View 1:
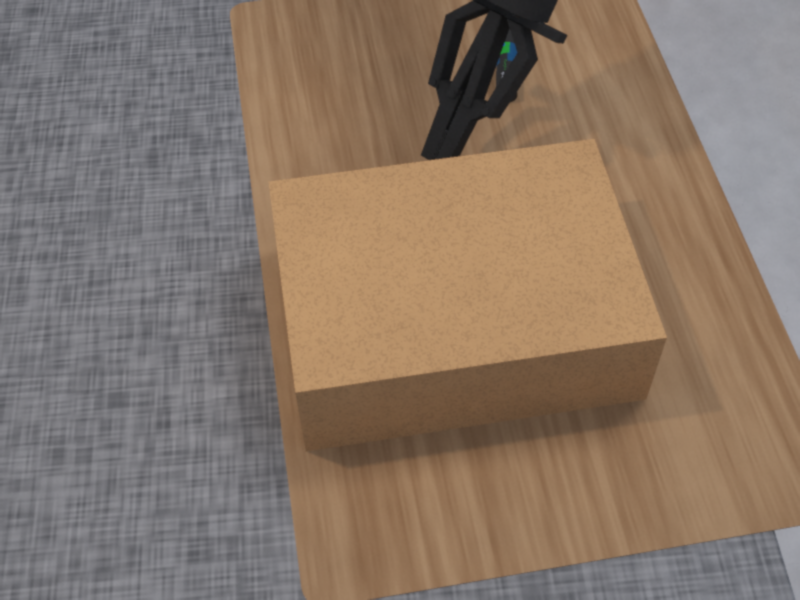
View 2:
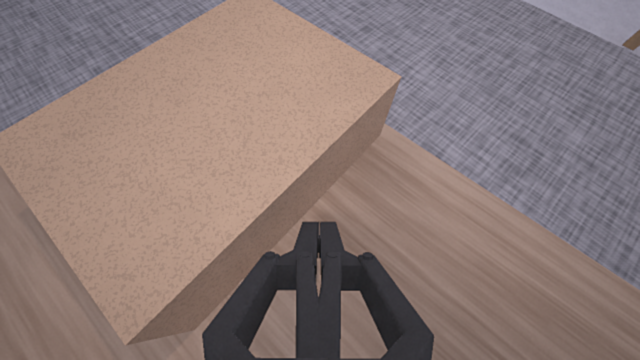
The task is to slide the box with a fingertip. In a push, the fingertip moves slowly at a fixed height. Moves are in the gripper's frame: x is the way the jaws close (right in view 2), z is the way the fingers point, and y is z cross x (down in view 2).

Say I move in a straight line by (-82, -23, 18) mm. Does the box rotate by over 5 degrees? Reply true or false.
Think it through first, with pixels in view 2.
The push goes from (319, 230) to (194, 186).
In view 2, it goes mostly left.
The center of mass is at (225, 137). Projected to the push's height, it's at (223, 133).
The push's line passes below the center of mass.
Pushing left, below the center of mass, turns it clockwise.
Answer: true

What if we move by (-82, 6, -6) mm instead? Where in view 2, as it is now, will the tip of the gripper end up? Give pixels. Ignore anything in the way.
(180, 244)

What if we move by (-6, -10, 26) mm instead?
(310, 202)

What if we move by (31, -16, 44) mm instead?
(360, 187)

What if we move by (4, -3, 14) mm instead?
(325, 217)

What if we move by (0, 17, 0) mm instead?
(318, 256)

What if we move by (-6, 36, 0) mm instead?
(309, 283)
